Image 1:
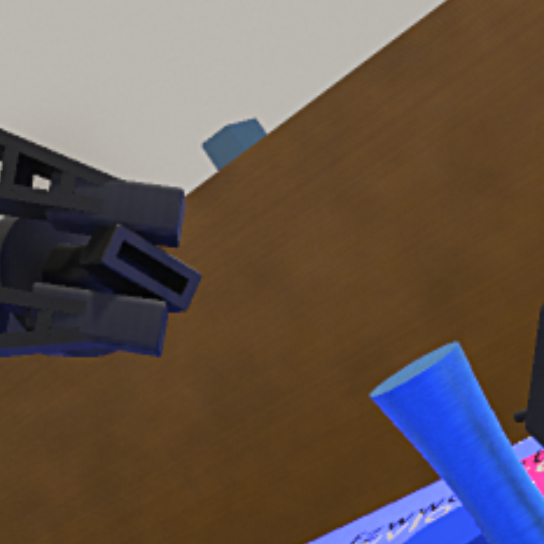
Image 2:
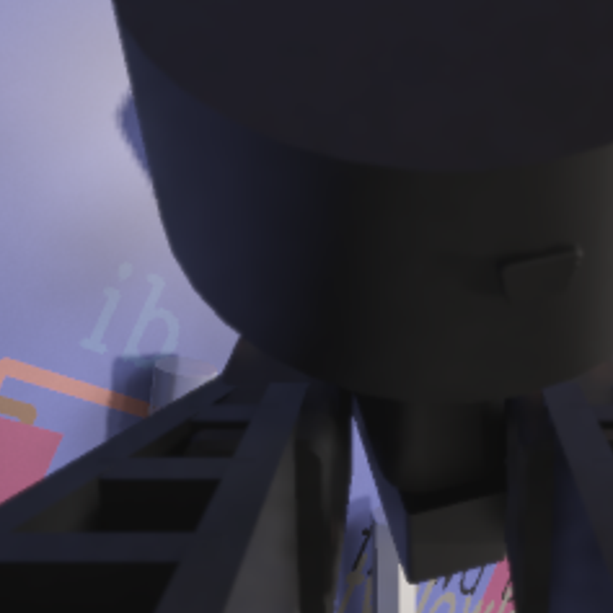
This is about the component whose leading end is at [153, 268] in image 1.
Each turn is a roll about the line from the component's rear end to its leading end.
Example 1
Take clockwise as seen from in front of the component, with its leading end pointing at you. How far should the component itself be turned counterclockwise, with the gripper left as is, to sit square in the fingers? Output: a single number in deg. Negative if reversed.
17

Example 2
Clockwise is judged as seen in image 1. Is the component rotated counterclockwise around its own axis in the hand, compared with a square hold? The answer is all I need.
no

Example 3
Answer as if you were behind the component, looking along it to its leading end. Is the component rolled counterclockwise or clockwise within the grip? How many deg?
counterclockwise, 17 degrees

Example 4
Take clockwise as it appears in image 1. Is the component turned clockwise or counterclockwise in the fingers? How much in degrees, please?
clockwise, 17 degrees
